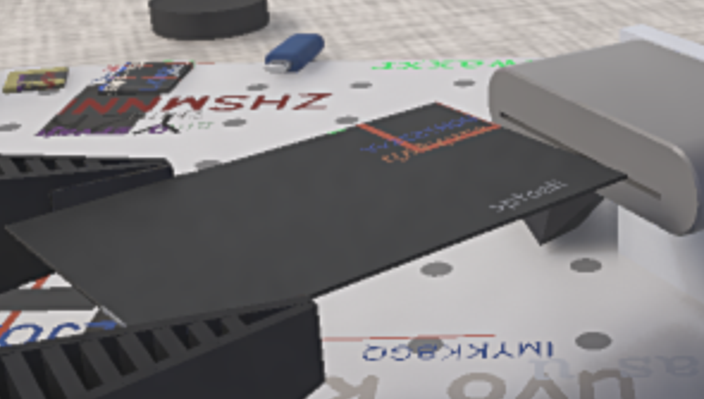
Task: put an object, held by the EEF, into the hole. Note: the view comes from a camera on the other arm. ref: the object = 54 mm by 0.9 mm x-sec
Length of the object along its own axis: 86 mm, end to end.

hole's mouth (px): [573, 152]
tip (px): [525, 136]
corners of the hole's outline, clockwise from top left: [502, 112], [657, 192], [657, 199], [502, 118]
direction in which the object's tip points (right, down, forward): [0.73, -0.28, 0.62]
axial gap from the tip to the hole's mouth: 10.7 mm
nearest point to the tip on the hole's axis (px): [526, 164]
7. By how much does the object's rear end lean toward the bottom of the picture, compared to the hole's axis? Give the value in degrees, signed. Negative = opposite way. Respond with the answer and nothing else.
4
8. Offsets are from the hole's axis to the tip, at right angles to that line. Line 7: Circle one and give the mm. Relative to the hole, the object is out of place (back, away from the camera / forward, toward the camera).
Forward, toward the camera, 2.0 mm
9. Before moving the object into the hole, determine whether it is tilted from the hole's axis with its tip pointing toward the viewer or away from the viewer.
away
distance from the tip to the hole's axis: 5.4 mm
